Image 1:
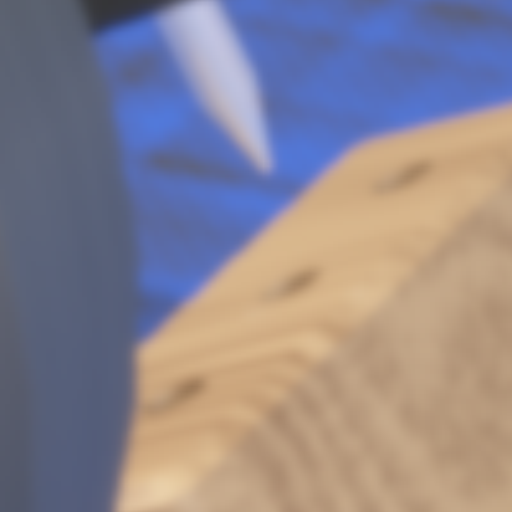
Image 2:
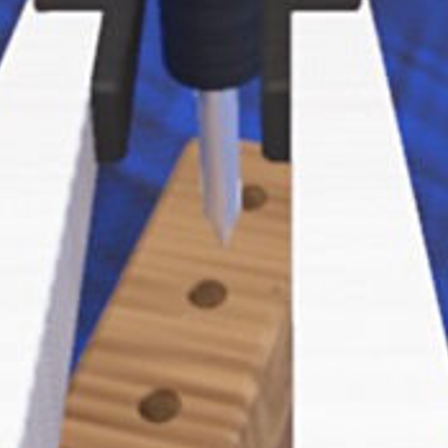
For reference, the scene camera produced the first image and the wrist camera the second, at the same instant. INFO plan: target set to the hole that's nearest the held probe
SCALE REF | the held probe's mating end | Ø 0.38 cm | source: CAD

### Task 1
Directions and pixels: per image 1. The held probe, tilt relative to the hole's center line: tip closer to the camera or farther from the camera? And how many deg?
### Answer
3° farther

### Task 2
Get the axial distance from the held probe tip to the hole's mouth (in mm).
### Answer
7.3

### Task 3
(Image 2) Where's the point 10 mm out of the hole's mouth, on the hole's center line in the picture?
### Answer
(204, 224)

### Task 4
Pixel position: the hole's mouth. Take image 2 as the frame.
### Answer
(207, 293)

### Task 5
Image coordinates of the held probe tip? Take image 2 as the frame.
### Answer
(223, 244)

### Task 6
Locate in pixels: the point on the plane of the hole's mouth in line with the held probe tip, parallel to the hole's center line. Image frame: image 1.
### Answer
(317, 276)

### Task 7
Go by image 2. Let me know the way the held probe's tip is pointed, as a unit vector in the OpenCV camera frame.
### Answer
[0.01, 0.80, 0.60]

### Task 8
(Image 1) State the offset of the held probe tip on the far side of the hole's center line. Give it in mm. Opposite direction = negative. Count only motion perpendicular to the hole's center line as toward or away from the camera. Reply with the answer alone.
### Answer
-0.9

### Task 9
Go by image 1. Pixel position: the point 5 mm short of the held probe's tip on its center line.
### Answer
(231, 98)

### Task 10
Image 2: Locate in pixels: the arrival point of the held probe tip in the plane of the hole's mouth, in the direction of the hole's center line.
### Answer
(225, 295)

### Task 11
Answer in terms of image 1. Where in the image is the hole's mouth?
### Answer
(291, 284)

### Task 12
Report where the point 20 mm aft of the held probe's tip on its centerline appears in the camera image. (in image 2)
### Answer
(217, 100)

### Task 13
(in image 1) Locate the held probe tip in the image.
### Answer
(267, 170)

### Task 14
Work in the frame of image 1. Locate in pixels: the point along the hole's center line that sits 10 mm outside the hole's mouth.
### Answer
(222, 138)

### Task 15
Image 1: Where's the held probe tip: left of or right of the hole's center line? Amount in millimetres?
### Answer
1.6 mm right

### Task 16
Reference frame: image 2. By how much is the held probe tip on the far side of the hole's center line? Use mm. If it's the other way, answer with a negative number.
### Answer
-0.3
